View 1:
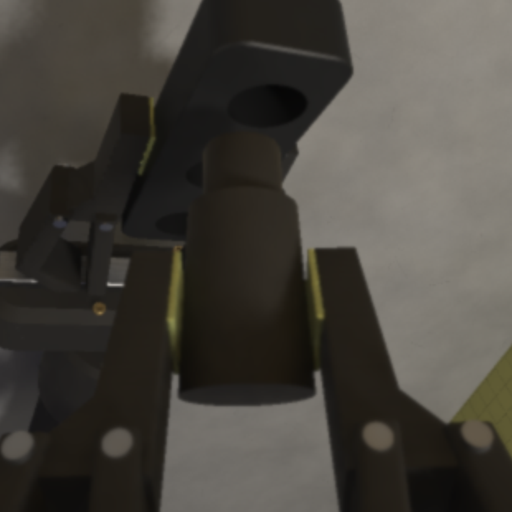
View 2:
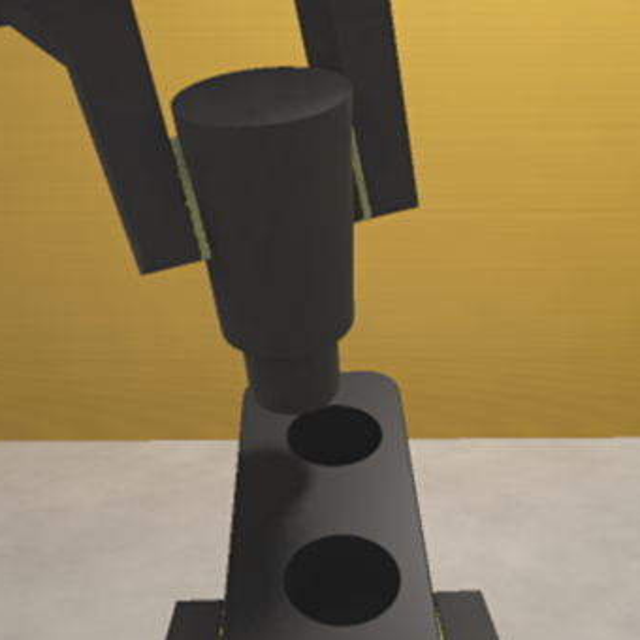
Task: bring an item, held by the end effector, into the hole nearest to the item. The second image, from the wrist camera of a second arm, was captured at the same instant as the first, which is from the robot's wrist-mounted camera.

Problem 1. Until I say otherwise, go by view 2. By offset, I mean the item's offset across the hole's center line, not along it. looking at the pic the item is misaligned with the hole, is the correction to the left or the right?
to the right
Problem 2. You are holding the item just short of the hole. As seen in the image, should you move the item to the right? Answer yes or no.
Yes
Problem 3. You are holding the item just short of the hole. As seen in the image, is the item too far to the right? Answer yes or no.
No
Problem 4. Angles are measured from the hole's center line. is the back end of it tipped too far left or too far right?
left
